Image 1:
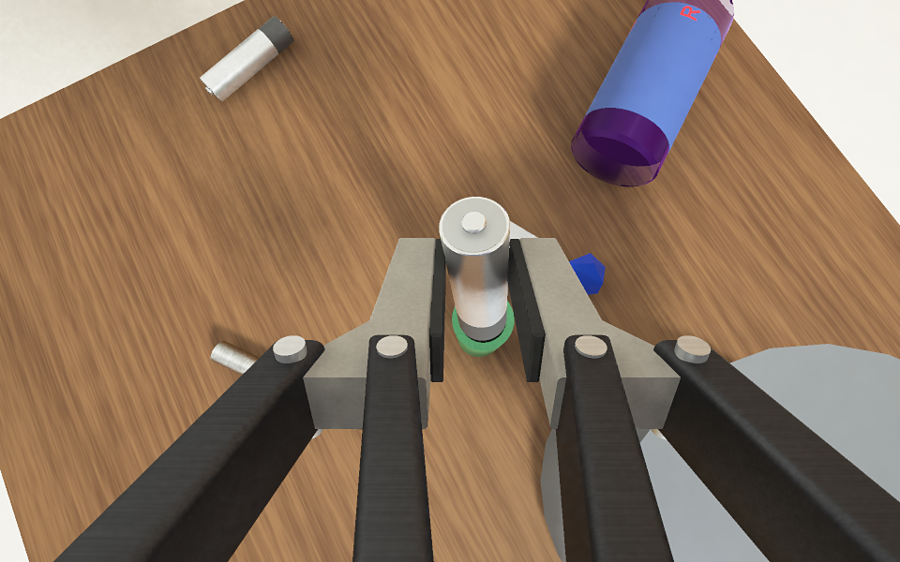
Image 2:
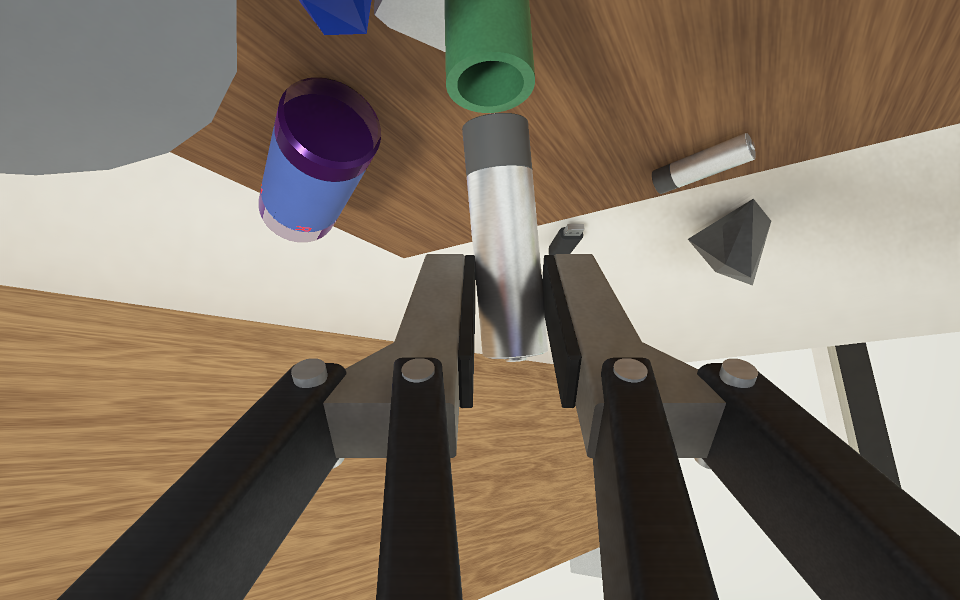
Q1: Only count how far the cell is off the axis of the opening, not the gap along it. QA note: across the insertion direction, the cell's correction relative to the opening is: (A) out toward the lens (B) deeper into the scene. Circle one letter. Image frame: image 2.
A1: B

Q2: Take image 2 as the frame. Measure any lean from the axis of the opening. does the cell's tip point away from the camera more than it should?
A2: no

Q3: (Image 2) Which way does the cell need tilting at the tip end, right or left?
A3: Right

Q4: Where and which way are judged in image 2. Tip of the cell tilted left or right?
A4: Left
